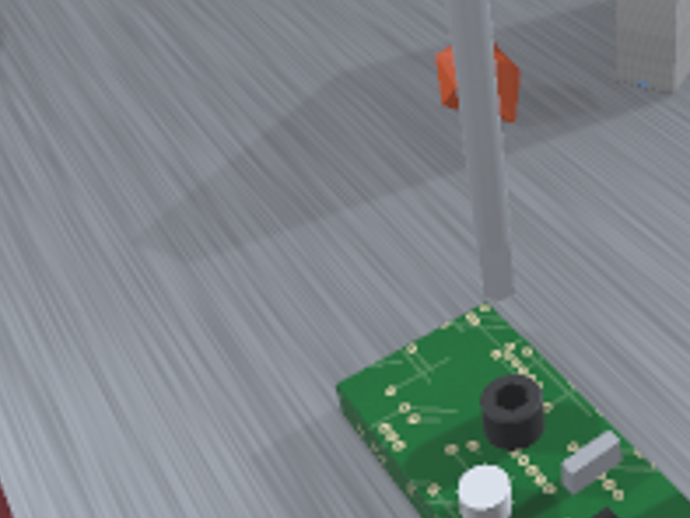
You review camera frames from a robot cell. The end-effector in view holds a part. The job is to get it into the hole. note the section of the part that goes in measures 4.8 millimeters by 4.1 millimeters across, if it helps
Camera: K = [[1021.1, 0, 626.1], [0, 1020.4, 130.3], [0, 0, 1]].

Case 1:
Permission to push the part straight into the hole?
Yes. It's lined up and straight, so push it straight in.

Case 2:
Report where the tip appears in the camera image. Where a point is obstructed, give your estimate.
(499, 290)

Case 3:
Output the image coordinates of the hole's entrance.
(511, 396)

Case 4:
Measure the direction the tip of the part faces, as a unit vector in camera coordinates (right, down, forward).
[0.01, 0.81, 0.58]

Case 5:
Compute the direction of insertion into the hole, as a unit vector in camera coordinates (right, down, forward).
[0.00, 0.81, 0.58]

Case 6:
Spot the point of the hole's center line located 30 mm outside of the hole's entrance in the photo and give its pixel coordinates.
(496, 248)

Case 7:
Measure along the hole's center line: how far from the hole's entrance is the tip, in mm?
22.0 mm

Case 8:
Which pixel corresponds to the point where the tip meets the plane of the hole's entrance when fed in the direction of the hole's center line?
(509, 395)

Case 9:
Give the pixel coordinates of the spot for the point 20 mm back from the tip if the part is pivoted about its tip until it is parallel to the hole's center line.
(487, 177)

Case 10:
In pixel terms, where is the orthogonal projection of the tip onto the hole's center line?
(500, 291)
